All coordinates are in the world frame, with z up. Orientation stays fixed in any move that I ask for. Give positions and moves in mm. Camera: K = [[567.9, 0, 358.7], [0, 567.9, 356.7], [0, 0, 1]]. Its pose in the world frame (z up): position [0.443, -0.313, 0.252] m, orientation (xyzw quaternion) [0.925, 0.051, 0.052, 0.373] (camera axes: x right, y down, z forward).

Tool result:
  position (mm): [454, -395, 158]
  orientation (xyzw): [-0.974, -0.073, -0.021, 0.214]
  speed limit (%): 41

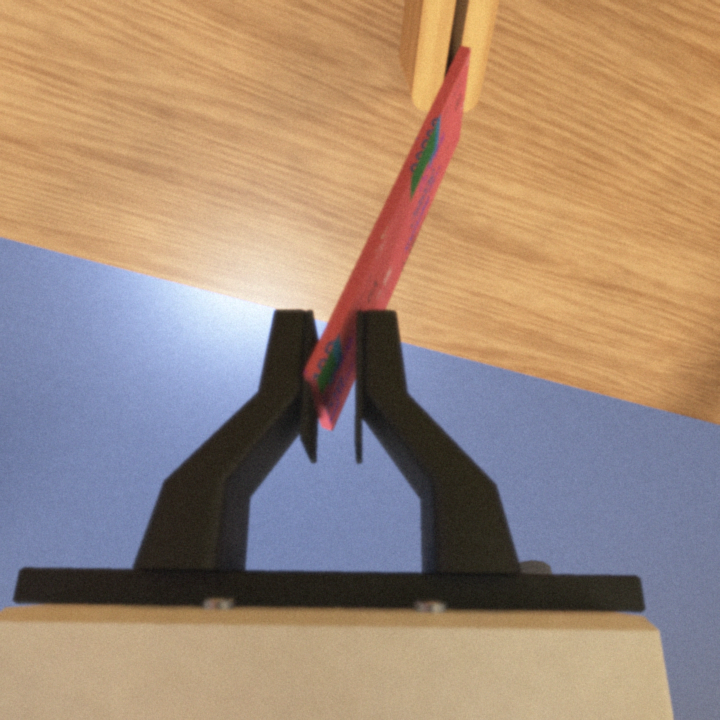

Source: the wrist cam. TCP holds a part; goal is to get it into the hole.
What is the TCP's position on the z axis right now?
158

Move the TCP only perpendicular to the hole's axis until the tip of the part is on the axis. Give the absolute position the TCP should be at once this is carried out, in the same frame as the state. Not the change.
[461, -394, 158]
